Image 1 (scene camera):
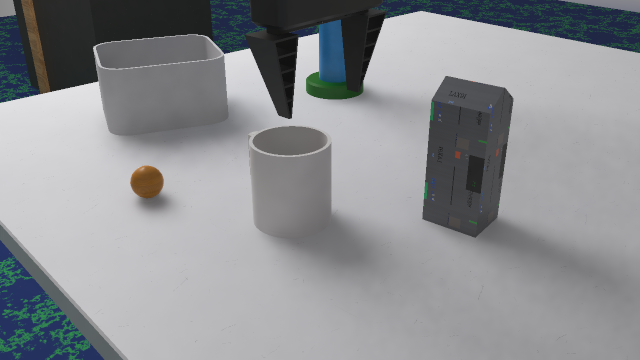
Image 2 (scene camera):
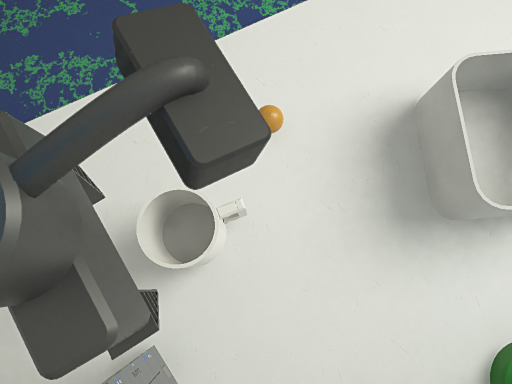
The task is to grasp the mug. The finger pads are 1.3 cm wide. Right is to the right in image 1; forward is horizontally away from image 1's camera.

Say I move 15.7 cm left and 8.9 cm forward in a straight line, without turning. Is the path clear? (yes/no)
yes
